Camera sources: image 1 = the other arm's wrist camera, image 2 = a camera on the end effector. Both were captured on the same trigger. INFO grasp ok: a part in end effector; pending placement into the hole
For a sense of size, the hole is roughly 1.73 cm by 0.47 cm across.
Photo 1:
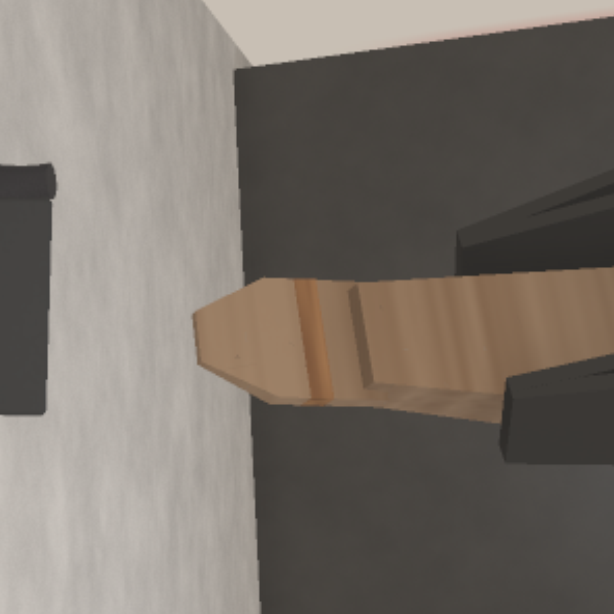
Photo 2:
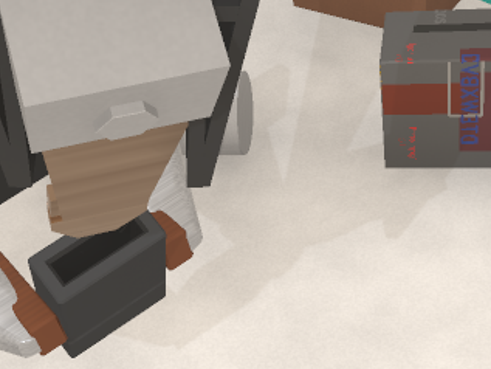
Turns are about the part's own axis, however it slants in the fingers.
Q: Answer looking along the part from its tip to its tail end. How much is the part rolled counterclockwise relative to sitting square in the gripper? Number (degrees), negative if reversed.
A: -14

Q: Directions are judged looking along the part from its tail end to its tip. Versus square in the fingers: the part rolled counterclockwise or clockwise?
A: Counterclockwise
